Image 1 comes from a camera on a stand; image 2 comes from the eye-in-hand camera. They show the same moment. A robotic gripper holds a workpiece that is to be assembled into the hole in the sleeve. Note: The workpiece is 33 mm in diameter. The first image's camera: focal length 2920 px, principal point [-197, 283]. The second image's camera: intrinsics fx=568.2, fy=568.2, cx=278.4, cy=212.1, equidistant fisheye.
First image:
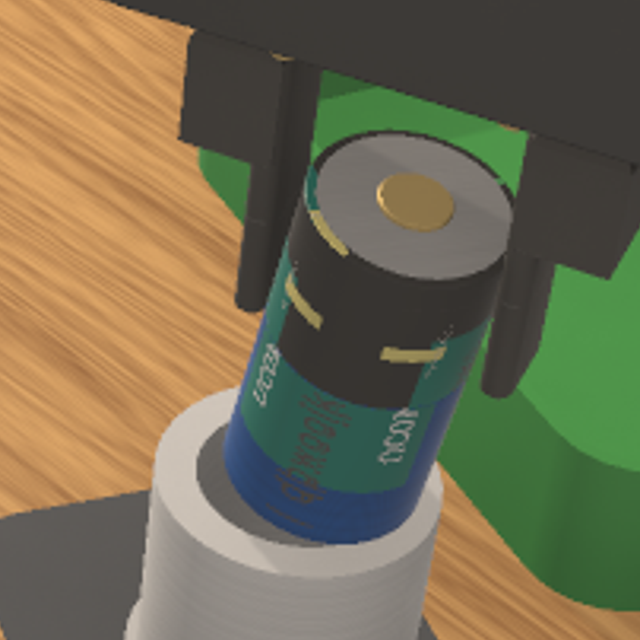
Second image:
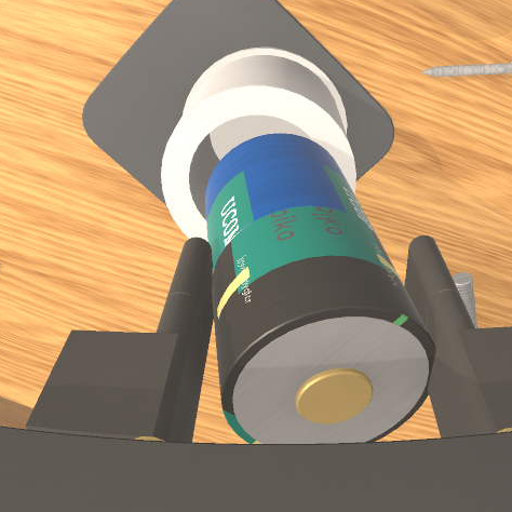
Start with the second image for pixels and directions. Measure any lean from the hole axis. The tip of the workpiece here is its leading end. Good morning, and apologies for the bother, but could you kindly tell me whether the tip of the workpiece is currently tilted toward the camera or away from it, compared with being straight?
Toward
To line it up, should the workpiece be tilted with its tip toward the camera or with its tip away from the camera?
Tilt it 4° with its tip away from the camera.
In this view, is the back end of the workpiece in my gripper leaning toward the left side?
No
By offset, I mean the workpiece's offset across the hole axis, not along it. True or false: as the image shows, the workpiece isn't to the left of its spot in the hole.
True
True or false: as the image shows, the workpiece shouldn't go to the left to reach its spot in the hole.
False
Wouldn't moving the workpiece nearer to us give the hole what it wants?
Yes
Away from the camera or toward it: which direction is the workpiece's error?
Away from the camera.
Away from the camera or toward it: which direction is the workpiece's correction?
Toward the camera.
